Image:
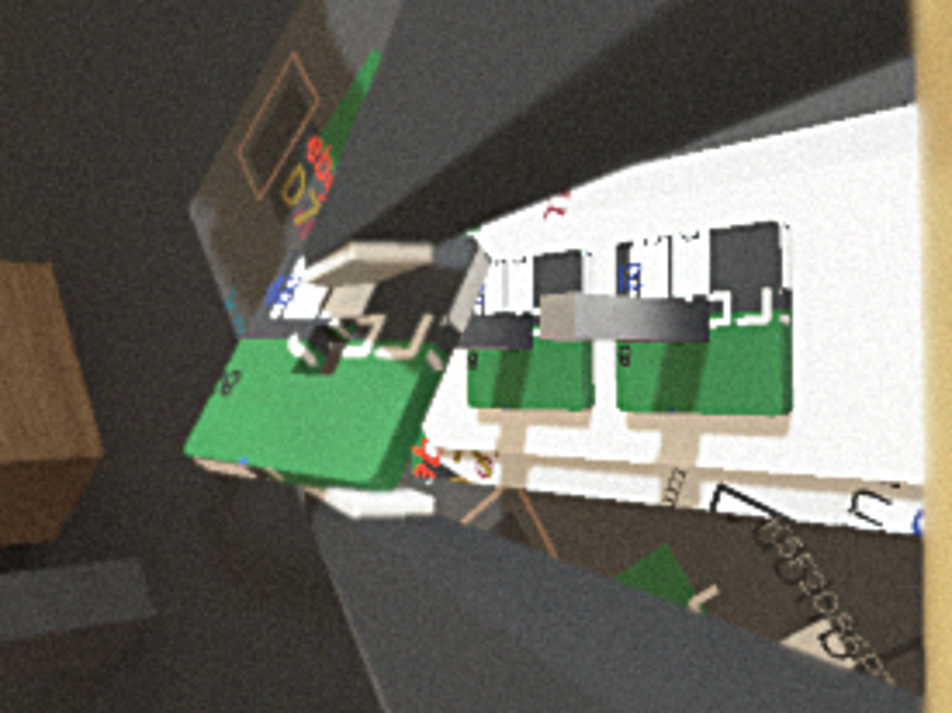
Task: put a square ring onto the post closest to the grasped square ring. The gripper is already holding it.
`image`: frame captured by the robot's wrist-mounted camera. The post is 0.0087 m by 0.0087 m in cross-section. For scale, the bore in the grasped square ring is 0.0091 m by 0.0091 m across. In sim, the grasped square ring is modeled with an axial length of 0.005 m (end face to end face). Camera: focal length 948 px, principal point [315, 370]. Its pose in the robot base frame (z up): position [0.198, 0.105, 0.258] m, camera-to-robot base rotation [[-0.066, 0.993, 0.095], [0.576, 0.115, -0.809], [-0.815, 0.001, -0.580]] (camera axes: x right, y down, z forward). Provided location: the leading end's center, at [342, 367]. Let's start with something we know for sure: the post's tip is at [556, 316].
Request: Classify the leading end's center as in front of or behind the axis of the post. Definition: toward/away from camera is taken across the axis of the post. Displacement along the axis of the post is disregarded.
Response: in front
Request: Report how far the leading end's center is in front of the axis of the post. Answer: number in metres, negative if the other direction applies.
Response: 0.007
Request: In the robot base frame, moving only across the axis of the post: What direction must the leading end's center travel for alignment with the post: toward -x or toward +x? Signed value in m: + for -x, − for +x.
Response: 0.009
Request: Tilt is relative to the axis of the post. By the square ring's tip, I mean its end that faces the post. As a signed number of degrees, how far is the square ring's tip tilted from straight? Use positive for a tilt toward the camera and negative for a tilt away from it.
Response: -8.5°
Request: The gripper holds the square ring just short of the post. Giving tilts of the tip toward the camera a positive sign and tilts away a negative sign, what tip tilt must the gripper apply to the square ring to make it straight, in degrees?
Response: +8.5°
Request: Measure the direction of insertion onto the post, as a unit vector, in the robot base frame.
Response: [0.00, 0.00, -1.00]
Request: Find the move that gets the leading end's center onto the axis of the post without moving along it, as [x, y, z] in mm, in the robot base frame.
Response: [-9.2, -8.0, 0.0]
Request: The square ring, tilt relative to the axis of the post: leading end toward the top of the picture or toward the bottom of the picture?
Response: down
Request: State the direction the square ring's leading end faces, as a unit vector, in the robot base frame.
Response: [0.56, -0.08, -0.83]
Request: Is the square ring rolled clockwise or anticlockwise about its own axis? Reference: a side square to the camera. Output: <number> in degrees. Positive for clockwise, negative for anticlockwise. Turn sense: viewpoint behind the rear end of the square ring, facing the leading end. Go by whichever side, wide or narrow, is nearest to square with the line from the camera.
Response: -28.4
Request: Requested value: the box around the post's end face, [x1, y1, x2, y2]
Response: [539, 292, 574, 339]
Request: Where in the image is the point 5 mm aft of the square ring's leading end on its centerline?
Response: [323, 349]
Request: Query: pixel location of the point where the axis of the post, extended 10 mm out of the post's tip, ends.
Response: [521, 314]
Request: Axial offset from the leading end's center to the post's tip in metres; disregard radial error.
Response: 0.058 m
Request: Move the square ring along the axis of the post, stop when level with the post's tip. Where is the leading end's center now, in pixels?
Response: [585, 367]
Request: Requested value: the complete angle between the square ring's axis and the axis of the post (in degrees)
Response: 34.4 deg
